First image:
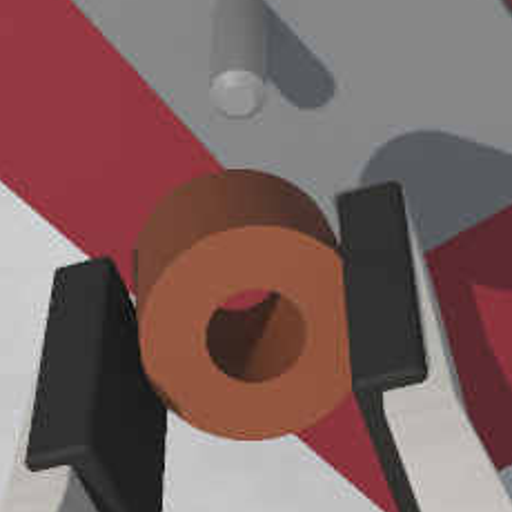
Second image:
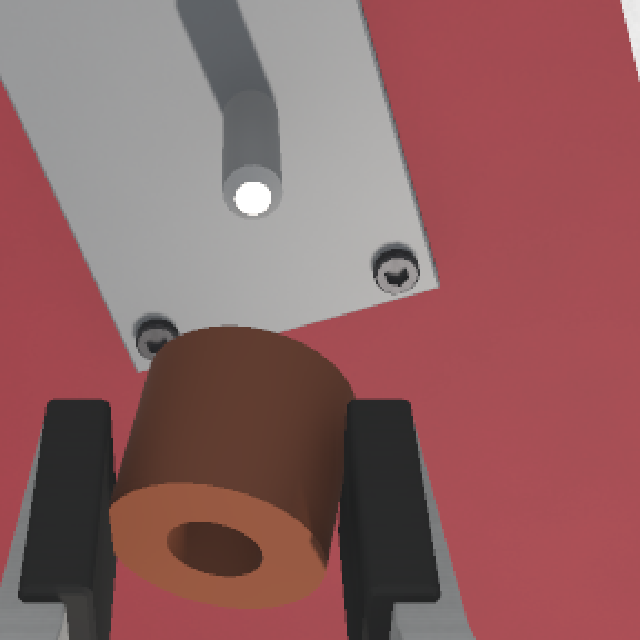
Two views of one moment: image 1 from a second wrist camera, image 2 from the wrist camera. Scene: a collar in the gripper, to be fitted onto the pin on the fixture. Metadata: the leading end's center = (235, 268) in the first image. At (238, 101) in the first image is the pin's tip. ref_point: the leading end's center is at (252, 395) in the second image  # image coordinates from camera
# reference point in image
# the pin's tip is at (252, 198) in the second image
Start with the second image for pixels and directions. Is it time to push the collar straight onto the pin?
Not yet. Tilt the collar's tail end 12.1° right and 15.5° toward the camera, pivoting on its leading end. Shift the collar 2.3 mm toward the camera. Then guide it straight on.
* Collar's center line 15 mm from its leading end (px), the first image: (250, 319)
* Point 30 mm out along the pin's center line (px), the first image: (237, 243)
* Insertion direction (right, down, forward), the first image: [0.00, -0.67, 0.75]
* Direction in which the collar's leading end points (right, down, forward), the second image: [0.20, -0.83, 0.52]
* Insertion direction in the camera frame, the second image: [0.00, -0.67, 0.75]
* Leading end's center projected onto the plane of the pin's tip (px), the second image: (247, 215)
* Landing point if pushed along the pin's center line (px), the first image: (236, 84)
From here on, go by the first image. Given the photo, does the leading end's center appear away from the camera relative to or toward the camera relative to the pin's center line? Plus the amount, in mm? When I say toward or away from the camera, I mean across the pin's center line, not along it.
Toward, 2.4 mm
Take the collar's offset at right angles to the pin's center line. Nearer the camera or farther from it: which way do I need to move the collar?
Farther from it.
